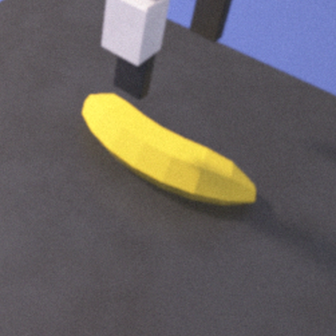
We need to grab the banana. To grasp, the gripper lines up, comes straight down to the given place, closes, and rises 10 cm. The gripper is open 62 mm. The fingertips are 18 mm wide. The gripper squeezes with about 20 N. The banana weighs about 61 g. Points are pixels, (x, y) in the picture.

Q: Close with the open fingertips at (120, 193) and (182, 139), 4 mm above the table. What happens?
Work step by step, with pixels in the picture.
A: Way in: clear.
The fingers overlap it by 24 mm from their tips.
Width at the pads: 33 mm
Once gripped, the pads press on it head-on.
Weight: about 61 g
Center of mass: (154, 148), 5 mm horizontally from the middle of where it's gripped
The pads can hold that.
Answer: It's held firmly, and lifts cleanly.
